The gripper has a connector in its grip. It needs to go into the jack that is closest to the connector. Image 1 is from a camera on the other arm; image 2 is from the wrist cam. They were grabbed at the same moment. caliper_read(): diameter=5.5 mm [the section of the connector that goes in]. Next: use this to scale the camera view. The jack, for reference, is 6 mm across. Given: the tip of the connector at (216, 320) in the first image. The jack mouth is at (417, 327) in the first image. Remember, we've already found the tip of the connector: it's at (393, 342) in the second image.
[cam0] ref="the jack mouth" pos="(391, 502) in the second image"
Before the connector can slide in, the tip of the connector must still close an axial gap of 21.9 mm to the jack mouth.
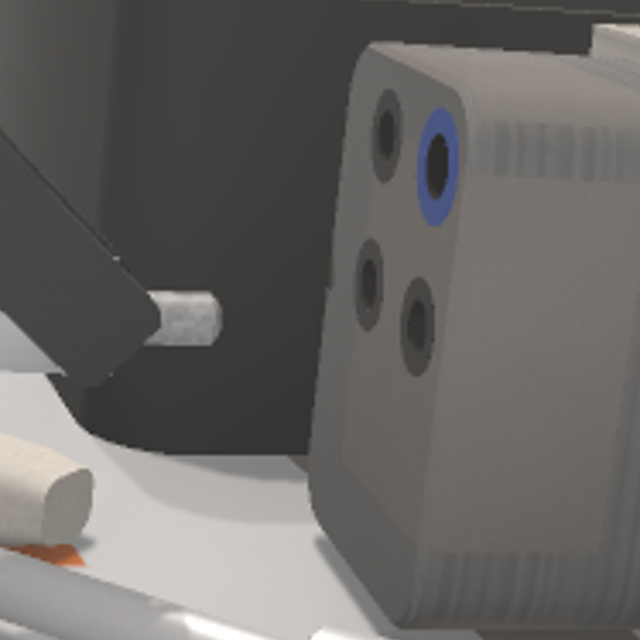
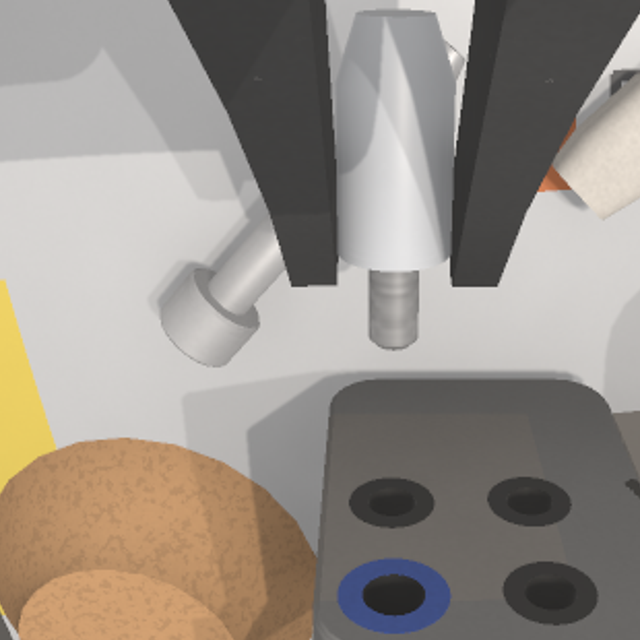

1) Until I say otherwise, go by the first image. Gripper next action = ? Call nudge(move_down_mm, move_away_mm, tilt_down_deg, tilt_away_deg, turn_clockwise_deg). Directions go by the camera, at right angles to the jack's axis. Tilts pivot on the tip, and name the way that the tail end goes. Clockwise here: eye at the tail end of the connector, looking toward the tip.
nudge(0.0, 0.0, 0, 0, 0)
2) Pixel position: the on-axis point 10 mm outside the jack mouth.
(327, 323)
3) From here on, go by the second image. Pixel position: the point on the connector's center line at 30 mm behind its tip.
(395, 75)
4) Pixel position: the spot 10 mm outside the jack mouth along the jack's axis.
(392, 433)
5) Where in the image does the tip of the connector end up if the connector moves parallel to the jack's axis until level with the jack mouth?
(391, 502)
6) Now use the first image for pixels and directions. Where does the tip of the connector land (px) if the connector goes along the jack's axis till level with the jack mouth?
(417, 327)
